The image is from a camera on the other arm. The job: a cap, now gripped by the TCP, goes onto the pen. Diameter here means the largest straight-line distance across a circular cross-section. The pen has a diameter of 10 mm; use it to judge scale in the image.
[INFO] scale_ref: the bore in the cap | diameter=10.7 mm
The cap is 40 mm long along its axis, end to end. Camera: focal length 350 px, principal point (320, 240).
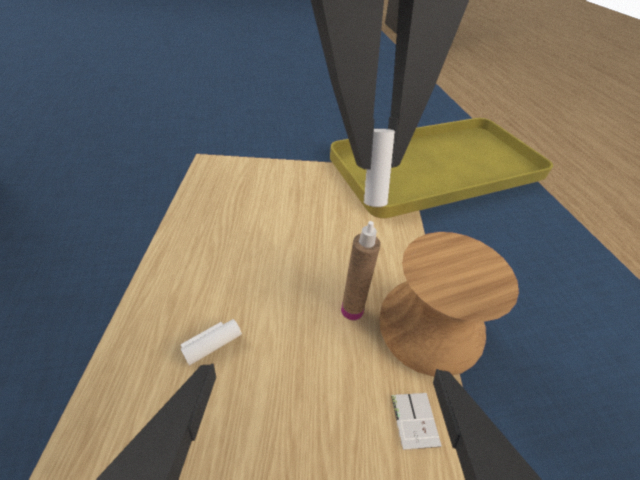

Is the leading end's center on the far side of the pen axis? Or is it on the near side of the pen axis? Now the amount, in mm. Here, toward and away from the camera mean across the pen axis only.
far side, 0.1 mm
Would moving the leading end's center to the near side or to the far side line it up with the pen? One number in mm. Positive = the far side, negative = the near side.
-0.1
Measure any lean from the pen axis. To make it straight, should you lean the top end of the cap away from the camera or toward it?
toward
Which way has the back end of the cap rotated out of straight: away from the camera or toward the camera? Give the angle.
Away from the camera, 20.1°
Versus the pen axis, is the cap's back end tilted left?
yes
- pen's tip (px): (371, 222)
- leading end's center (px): (375, 203)
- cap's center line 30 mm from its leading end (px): (380, 149)
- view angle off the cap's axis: 71.6 deg
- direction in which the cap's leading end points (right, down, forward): [-0.01, 0.91, 0.42]
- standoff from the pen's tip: 15.4 mm
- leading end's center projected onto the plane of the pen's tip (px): (371, 222)
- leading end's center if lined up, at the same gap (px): (375, 203)
